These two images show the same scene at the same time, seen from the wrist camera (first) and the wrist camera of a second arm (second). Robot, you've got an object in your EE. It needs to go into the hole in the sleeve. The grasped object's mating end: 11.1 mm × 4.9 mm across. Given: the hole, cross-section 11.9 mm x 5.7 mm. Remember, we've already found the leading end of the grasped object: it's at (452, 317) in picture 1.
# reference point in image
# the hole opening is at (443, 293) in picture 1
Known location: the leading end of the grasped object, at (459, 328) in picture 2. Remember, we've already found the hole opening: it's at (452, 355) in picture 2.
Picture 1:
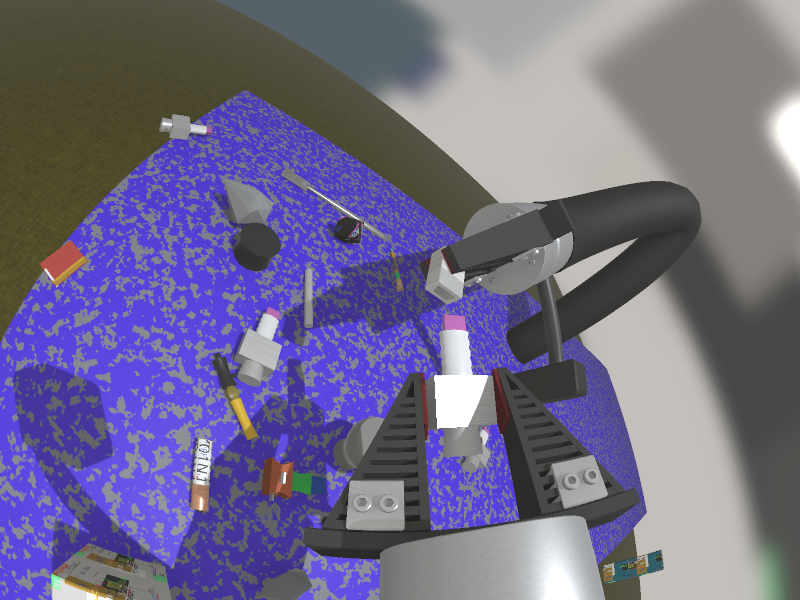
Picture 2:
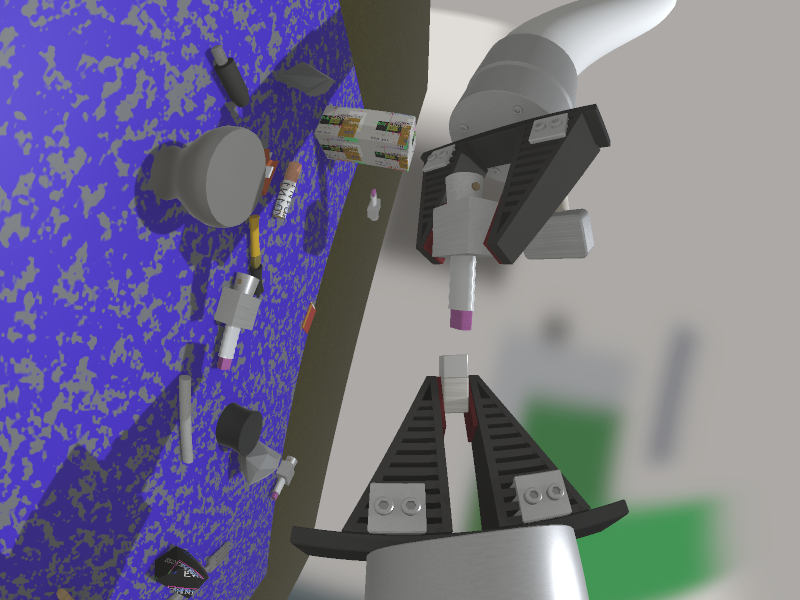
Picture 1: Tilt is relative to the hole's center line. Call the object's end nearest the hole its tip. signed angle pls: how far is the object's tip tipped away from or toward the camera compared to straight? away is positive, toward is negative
-9°

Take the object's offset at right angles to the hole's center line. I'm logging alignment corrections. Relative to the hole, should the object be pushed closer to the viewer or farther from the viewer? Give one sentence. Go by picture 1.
It should be pushed closer to the viewer.

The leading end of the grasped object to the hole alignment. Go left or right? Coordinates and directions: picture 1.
left

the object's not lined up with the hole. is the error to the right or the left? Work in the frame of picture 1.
to the right

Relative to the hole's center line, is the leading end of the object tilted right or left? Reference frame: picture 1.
left

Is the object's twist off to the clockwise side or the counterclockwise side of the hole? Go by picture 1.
counterclockwise

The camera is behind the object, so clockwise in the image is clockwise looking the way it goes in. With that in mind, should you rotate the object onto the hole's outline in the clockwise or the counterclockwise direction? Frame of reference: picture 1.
Rotate it in the clockwise direction.

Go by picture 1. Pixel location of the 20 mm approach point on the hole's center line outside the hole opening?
(437, 329)

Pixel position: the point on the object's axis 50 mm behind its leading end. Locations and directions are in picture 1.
(461, 423)

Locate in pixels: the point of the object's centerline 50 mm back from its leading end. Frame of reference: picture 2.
(464, 209)

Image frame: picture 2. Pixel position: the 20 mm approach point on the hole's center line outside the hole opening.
(452, 309)

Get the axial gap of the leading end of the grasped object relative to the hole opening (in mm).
11 mm

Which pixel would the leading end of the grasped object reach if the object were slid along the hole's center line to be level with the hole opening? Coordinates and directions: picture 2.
(460, 354)

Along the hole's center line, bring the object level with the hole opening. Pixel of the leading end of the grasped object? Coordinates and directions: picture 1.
(454, 298)
